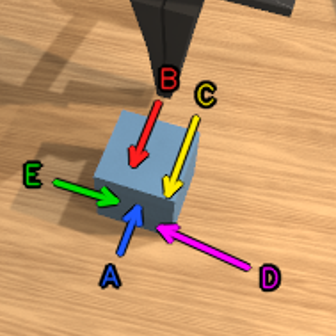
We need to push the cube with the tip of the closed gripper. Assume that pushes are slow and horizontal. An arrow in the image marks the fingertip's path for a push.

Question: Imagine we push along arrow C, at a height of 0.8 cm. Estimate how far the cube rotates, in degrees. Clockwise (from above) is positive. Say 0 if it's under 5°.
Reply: 26
